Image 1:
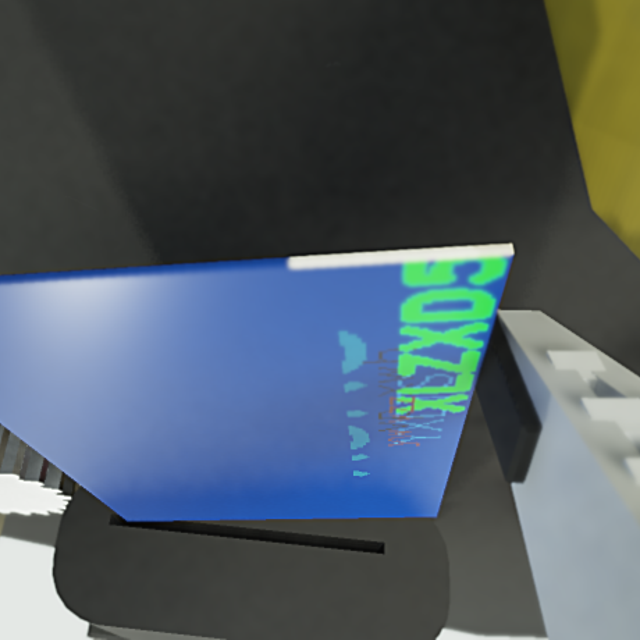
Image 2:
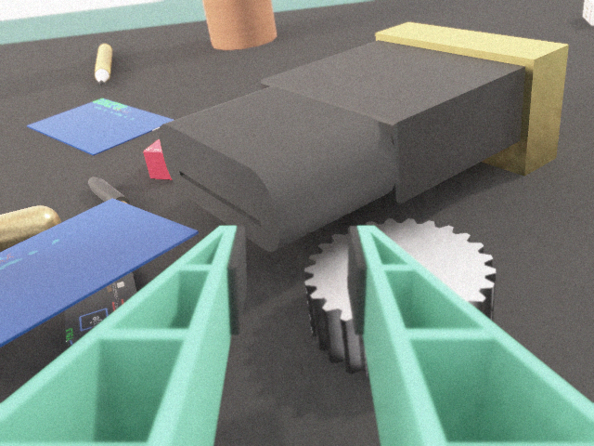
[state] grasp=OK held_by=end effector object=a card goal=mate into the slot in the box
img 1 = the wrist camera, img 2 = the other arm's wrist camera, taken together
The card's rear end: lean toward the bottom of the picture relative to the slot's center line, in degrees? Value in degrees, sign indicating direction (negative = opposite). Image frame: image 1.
-1
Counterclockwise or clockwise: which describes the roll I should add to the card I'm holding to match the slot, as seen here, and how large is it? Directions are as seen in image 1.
Clockwise, 5°.
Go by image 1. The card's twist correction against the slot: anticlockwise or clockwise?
The twist correction is clockwise.
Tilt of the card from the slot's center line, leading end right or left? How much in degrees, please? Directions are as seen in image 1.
right, 8°
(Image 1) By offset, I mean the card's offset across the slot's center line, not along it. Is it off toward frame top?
No
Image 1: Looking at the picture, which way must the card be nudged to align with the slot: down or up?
Up
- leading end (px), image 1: (278, 516)
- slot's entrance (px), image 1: (246, 533)
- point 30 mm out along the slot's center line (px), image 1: (245, 500)
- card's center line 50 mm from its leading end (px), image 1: (230, 422)
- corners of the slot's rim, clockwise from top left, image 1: (111, 513), (384, 542), (384, 554), (109, 524)
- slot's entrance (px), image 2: (216, 196)
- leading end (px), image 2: (152, 213)
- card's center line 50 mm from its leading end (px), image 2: (6, 289)
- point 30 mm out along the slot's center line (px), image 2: (136, 231)
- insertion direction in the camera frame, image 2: [0.79, -0.39, 0.47]
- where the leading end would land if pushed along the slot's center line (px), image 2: (208, 190)
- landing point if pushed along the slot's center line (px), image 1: (274, 538)
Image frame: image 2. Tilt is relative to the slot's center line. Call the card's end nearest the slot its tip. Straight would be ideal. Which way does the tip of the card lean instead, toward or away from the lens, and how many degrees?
Away from the lens, 7°
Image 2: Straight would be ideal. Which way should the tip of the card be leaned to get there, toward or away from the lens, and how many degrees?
Toward the lens, 7°
